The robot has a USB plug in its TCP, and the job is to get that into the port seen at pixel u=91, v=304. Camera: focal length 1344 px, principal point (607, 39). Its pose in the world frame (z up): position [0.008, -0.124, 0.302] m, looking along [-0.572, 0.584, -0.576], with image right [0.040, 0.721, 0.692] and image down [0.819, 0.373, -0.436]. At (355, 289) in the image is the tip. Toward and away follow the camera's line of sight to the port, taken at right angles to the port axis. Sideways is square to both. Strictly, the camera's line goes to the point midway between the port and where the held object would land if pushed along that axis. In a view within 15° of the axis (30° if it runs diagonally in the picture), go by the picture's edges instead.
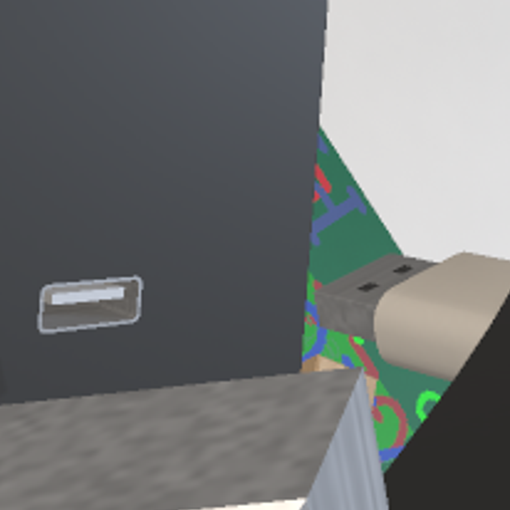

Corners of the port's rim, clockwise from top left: (44, 288), (139, 279), (136, 319), (41, 330)
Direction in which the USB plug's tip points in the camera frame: [-0.78, -0.04, 0.63]
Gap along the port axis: 36.6 mm
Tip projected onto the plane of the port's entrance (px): (183, 240)
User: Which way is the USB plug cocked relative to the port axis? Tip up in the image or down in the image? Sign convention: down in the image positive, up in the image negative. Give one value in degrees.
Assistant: 2
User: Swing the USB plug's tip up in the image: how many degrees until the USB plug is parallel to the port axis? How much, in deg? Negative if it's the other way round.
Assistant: 2
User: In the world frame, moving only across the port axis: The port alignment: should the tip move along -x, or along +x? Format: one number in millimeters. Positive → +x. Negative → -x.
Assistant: 10.5
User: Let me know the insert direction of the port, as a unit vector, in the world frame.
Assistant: [-0.45, -0.18, -0.87]
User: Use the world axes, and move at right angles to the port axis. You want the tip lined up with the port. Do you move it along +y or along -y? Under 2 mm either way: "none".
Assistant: -y
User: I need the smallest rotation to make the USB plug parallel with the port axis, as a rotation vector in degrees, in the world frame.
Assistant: [2, 2, -1]
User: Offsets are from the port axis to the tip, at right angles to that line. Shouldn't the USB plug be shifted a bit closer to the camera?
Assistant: Yes
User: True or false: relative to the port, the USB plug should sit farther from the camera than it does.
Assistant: False
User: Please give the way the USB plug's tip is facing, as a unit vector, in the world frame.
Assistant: [-0.42, -0.21, -0.88]
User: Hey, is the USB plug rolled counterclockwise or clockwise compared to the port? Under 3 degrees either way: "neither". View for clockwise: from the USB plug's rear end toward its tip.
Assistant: Counterclockwise
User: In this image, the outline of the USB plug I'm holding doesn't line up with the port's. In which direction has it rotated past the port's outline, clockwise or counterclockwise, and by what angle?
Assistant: Counterclockwise, 17°.
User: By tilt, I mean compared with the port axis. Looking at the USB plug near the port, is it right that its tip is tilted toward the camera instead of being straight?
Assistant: Yes
